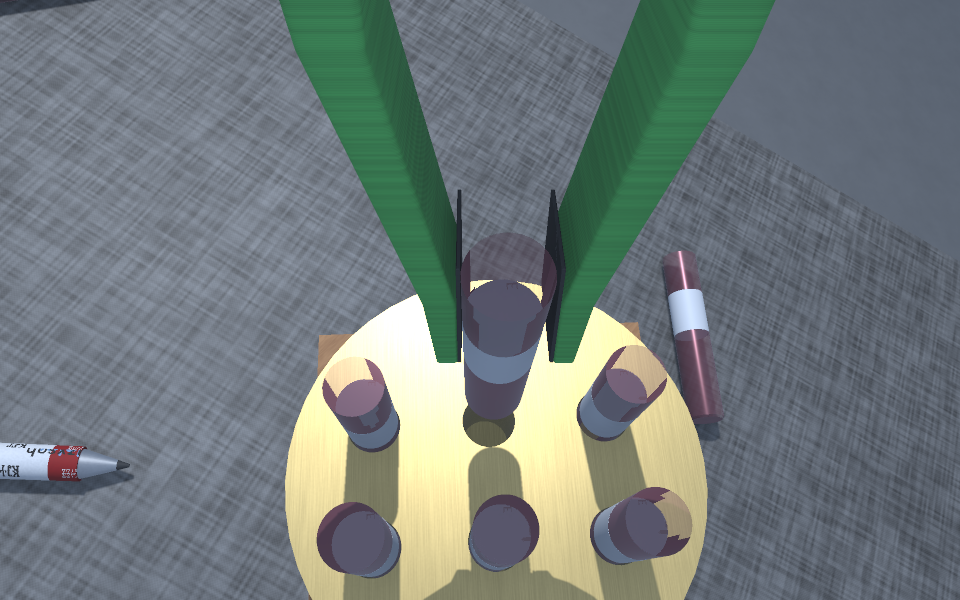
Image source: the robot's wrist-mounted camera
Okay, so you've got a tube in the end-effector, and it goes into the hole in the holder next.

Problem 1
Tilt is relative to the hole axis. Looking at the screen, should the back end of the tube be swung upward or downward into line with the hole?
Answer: upward
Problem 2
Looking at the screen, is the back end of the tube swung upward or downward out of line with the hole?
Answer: downward
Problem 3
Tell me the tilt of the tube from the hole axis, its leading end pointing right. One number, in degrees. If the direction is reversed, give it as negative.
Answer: 1
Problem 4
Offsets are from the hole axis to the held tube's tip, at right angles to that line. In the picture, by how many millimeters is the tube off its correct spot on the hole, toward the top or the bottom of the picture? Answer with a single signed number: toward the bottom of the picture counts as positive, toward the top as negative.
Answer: -1 mm
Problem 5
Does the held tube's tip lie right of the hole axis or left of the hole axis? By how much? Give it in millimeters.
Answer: 0 mm
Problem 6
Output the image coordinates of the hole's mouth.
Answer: (488, 420)
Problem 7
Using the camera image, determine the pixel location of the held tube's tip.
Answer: (493, 391)
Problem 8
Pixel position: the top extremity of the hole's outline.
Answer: (488, 395)
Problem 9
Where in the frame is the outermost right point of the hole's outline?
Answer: (515, 420)
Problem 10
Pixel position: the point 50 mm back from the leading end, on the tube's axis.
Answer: (499, 342)
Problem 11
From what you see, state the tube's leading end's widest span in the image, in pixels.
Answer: 51 px
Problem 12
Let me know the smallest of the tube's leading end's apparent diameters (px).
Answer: 50 px
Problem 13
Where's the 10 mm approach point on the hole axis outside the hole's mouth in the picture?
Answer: (490, 413)
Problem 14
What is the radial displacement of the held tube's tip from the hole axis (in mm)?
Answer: 1 mm
